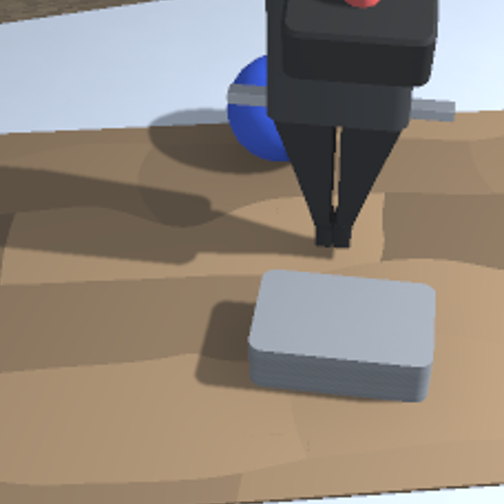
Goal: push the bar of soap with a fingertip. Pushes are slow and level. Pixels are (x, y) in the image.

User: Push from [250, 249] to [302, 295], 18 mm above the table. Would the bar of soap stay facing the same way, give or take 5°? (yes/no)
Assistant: no
